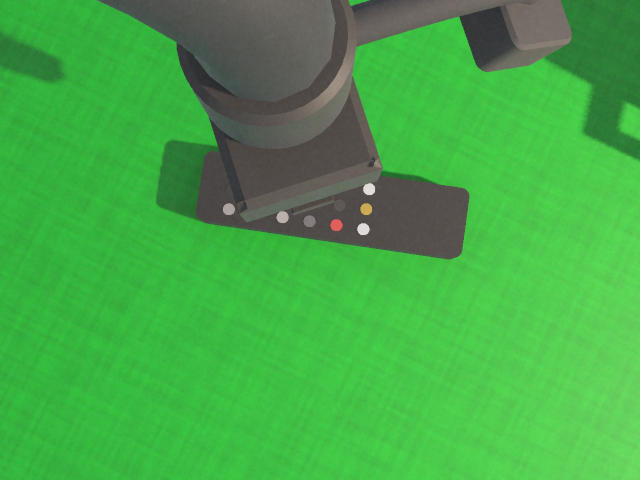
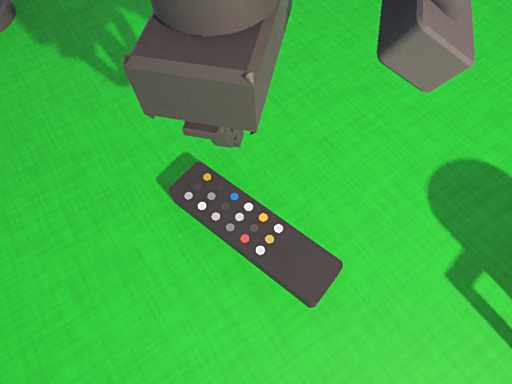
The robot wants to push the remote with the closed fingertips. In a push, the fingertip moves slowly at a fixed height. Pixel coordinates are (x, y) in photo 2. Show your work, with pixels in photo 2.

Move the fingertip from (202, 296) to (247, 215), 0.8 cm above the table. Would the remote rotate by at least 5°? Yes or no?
Center of mass: (251, 229)
Looking along the push, its line passes 0.9 cm left of the center of mass.
Pushing on the left turns it clockwise.
Answer: Yes
